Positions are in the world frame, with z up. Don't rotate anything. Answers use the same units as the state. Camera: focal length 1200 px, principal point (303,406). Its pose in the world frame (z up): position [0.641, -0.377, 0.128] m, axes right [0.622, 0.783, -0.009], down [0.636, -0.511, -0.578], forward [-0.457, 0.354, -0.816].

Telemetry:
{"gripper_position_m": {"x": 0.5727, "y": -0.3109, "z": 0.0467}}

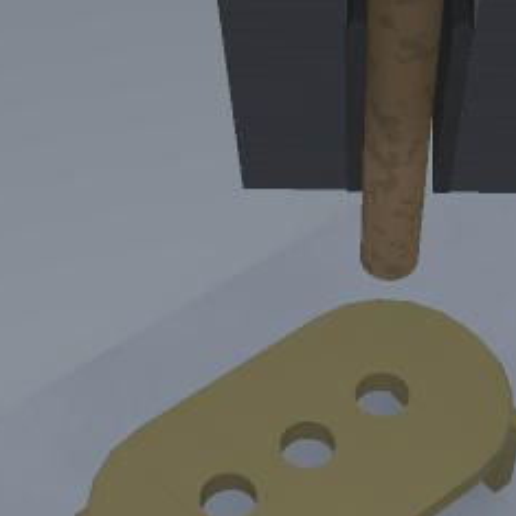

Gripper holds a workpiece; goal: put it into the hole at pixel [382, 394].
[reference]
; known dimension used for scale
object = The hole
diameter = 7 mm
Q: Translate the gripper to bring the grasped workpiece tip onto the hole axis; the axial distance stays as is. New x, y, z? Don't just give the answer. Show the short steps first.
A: Now at {"x": 0.5727, "y": -0.3109, "z": 0.0467}
Move by {"x": 0.0040, "y": -0.0033, "z": 0.0000}
x: 0.5727 + 0.0040 = 0.5767
y: -0.3109 - 0.0033 = -0.3142
z: 0.0467 + 0.0000 = 0.0467
So: {"x": 0.5767, "y": -0.3142, "z": 0.0467}
